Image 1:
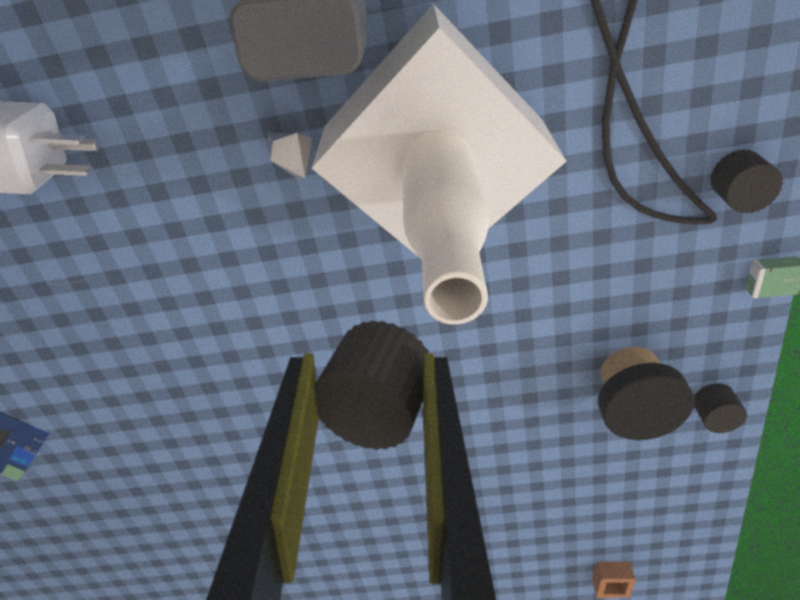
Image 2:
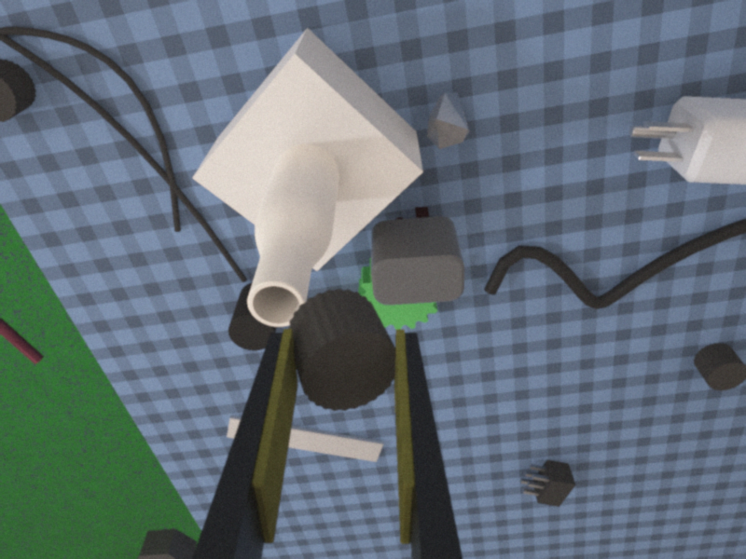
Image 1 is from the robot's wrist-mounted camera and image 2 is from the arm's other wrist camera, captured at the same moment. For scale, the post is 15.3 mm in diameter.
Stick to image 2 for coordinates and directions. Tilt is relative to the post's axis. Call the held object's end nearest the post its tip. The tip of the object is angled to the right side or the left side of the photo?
It is angled to the left side.
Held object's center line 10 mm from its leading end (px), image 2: (343, 353)
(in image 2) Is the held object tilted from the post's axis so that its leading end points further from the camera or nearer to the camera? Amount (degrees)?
5.2° further
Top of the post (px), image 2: (276, 305)
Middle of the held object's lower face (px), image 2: (333, 327)
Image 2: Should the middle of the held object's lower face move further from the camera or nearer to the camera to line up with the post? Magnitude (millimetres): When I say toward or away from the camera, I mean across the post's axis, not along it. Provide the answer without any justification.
8.5 mm further
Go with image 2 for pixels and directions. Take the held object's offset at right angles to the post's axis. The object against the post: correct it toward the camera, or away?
away
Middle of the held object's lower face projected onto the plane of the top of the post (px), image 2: (336, 288)
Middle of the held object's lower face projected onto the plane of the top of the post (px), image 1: (387, 317)
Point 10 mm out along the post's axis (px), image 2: (270, 329)
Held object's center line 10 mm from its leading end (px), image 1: (371, 390)
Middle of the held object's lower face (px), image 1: (386, 359)
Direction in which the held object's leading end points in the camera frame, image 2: [-0.29, -0.52, 0.81]
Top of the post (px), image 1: (455, 299)
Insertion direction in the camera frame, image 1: [0.01, -0.57, 0.82]
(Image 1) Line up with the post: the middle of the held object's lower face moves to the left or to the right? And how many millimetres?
16.6 mm right
